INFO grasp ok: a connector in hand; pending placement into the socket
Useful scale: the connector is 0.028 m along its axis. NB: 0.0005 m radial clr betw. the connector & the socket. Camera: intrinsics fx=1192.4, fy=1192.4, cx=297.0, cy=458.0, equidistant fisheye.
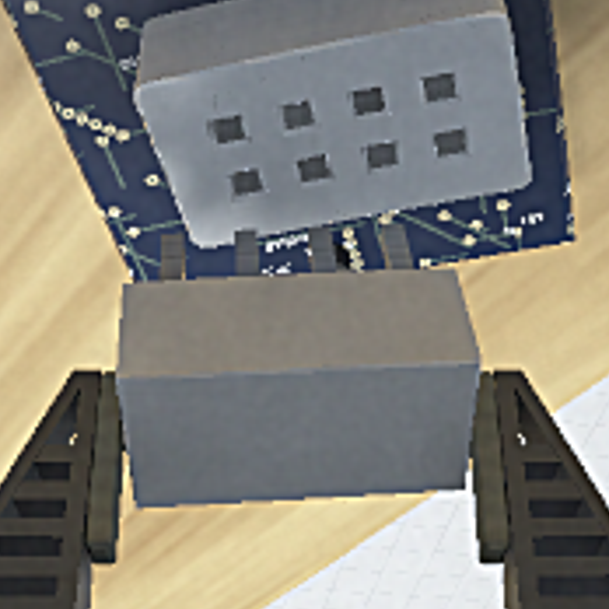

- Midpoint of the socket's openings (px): [340, 138]
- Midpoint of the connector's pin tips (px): [283, 266]
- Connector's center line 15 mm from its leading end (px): [292, 351]
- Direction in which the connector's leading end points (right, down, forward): [-0.07, -0.70, 0.71]
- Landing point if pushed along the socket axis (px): [281, 204]
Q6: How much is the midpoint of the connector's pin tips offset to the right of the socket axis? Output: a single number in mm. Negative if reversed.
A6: -7.3
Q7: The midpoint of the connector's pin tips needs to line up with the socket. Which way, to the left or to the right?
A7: Right
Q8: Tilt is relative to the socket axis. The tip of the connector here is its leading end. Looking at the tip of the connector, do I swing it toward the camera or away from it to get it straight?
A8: Toward
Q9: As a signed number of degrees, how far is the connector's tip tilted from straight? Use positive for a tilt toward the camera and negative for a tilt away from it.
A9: -9°
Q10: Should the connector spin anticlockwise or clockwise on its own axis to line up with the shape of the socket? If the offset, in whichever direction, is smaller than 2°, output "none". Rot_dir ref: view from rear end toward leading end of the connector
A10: Anticlockwise
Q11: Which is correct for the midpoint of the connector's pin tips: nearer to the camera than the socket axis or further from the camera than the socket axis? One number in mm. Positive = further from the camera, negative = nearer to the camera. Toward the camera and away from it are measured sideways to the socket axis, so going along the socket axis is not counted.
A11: 9.3
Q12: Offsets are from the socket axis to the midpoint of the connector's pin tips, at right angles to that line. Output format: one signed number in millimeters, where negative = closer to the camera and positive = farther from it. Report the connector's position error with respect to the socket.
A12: 9.3
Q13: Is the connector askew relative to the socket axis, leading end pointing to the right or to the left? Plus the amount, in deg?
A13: 3° left
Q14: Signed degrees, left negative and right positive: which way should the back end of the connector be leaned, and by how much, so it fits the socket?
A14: -3°
